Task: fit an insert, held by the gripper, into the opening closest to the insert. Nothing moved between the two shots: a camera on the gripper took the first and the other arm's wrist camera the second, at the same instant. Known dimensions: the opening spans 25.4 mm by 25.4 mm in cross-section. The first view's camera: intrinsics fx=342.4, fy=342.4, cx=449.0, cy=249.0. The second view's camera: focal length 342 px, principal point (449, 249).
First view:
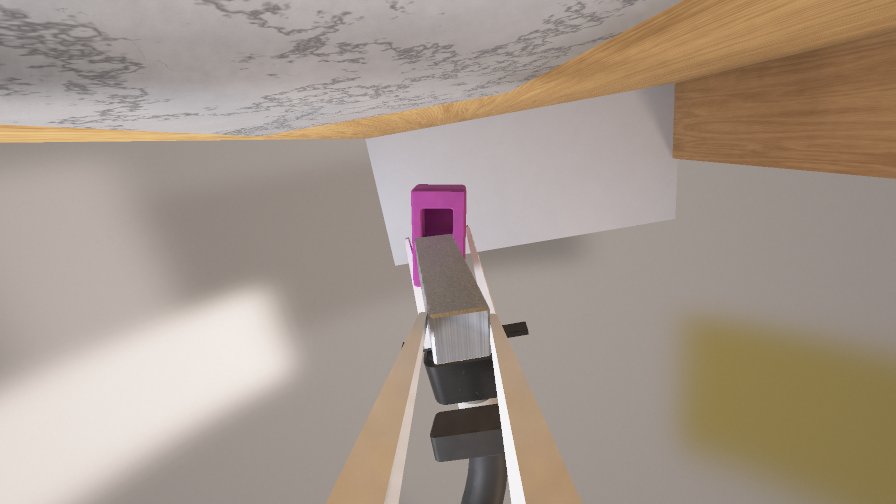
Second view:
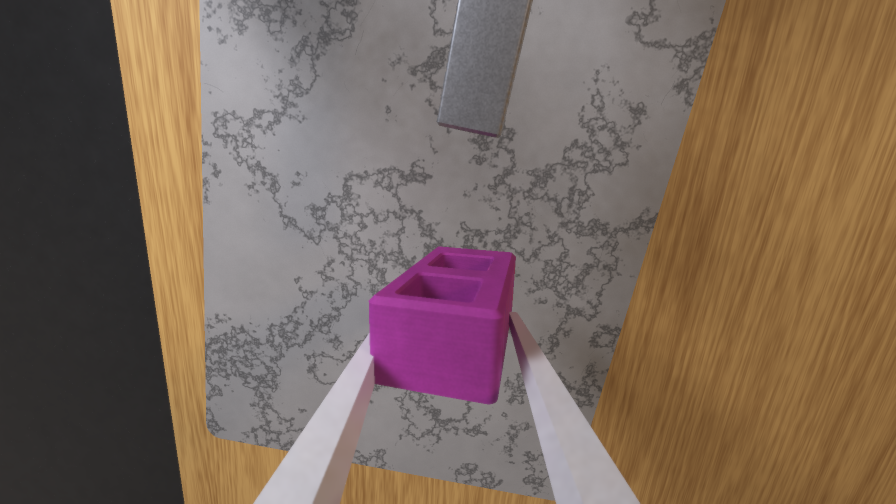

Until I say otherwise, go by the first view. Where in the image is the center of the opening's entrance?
(437, 224)
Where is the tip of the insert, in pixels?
(435, 252)
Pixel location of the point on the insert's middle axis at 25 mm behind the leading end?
(439, 268)
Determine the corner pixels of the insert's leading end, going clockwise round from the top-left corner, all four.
(416, 239), (450, 235), (452, 266), (419, 270)
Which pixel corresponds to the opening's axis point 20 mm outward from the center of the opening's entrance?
(435, 230)
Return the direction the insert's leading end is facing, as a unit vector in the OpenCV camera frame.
[-0.16, -0.36, 0.92]
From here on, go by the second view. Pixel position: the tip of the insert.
(470, 132)
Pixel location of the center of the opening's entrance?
(462, 260)
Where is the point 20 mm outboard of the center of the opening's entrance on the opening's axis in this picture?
(464, 218)
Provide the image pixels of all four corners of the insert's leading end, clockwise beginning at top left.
(438, 125), (496, 137), (497, 138), (448, 127)
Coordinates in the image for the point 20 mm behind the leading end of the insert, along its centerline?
(481, 79)
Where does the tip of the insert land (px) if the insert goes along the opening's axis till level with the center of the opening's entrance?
(464, 264)
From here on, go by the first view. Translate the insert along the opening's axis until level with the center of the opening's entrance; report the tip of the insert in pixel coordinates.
(439, 231)
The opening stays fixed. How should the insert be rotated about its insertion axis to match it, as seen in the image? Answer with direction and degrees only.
clockwise 5 degrees
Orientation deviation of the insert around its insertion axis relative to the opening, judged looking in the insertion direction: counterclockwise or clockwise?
counterclockwise
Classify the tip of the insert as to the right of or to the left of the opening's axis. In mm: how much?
2.2 mm right
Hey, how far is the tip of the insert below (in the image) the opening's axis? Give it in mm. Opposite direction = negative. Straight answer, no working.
6.2
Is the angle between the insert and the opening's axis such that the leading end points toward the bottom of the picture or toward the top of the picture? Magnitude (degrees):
4 degrees up
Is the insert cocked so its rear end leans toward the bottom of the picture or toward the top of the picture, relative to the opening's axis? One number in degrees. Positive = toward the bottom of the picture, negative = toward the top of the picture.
4
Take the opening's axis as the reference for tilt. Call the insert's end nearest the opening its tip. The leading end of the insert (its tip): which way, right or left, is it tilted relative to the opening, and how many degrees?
Left, 11°
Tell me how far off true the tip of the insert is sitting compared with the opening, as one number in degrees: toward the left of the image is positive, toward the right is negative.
11°
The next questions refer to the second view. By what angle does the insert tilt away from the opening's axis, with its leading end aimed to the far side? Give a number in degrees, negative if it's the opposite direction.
6
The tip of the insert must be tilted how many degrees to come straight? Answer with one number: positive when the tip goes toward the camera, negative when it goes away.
+6°
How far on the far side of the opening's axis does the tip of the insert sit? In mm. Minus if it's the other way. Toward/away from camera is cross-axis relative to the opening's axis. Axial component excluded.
-6.5
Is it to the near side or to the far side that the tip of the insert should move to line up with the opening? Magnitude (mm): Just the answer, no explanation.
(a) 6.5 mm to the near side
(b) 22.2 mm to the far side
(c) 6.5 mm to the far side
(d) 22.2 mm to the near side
c
